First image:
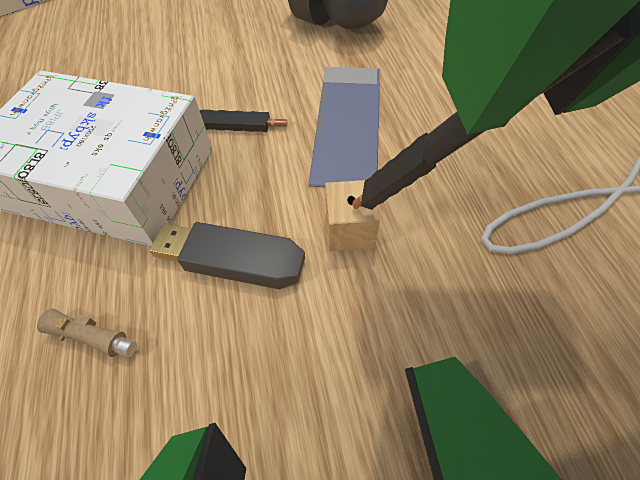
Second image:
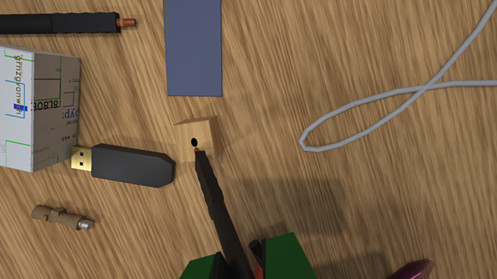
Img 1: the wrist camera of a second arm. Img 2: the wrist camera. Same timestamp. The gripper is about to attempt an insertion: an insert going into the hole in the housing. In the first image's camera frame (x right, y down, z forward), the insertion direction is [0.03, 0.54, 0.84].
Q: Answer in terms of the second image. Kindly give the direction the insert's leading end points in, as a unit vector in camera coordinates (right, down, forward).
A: [-0.33, -0.43, 0.84]

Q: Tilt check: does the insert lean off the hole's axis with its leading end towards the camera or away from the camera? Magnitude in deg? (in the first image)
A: Away, 14.9°

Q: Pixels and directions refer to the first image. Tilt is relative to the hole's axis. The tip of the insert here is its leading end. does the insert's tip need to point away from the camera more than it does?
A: no

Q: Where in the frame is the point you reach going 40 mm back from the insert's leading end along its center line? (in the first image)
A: (430, 150)

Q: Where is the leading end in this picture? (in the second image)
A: (196, 150)

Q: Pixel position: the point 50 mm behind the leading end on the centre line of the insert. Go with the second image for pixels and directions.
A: (225, 230)

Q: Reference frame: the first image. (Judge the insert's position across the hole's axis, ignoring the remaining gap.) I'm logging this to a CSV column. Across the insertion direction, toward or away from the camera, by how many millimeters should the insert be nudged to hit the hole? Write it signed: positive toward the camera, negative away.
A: -3.2

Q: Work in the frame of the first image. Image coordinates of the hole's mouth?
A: (351, 200)

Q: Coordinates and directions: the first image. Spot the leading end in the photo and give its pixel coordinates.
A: (355, 204)

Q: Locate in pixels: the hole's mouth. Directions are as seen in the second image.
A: (194, 142)

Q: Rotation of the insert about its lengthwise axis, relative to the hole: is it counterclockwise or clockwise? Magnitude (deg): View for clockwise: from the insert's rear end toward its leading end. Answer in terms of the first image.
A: Unclear from this view: probably between 21.0° clockwise and 7.0° counterclockwise. A closer look or another angle would help.

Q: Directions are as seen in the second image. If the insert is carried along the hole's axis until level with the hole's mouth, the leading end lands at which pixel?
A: (197, 149)

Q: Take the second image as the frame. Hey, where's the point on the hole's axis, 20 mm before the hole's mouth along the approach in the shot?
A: (179, 154)

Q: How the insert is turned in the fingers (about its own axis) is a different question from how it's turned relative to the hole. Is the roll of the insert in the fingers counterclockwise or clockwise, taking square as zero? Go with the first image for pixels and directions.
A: Clockwise

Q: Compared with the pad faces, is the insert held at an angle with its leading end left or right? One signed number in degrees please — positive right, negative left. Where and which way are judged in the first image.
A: -17.5

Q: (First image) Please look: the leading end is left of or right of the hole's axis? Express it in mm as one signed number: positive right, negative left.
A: 1.5

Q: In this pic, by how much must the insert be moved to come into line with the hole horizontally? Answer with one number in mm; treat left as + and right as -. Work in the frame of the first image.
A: +1.5 mm

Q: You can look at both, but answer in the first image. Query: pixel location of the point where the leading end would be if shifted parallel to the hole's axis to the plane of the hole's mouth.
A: (355, 208)
